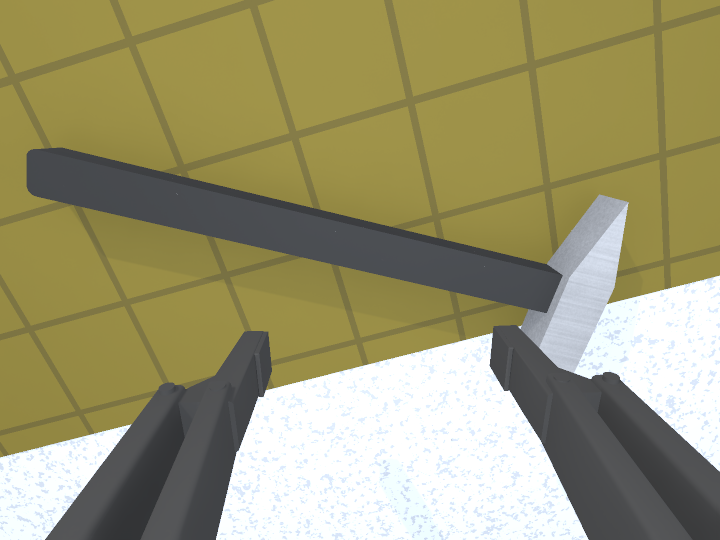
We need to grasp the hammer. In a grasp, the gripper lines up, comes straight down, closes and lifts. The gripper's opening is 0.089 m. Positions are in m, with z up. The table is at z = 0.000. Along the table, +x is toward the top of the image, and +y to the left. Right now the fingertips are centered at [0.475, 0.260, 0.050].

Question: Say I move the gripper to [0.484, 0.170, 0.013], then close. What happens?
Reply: A finger hits the hammer on the way in.

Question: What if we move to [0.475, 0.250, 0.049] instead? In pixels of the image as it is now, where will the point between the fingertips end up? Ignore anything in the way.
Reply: [406, 347]
